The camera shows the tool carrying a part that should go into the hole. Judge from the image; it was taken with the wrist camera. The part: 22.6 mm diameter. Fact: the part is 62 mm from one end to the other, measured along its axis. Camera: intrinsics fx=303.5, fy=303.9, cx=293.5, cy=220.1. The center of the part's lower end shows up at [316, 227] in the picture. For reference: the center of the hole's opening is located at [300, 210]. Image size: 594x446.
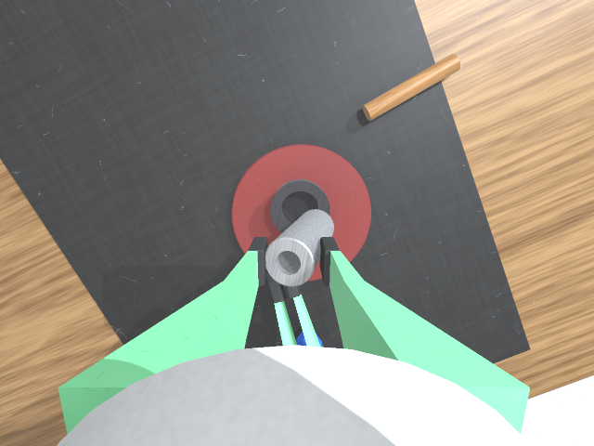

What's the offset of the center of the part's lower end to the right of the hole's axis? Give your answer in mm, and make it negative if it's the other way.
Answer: 10
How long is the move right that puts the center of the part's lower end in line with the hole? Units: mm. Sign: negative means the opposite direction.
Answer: -10
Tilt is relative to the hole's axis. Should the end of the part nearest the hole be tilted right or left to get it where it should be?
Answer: left
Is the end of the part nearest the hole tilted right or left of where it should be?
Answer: right
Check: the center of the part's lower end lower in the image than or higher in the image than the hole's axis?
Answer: lower
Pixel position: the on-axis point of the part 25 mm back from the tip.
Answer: [307, 238]
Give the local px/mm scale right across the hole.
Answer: 1.6
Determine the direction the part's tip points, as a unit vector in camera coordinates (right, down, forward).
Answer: [0.26, -0.23, 0.94]
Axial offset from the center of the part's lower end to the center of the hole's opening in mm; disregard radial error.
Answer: Can't tell exactly when looking along the axis: roughly 0 to 14 mm. A side view would help.
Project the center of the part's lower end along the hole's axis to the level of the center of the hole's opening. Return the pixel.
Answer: [315, 225]
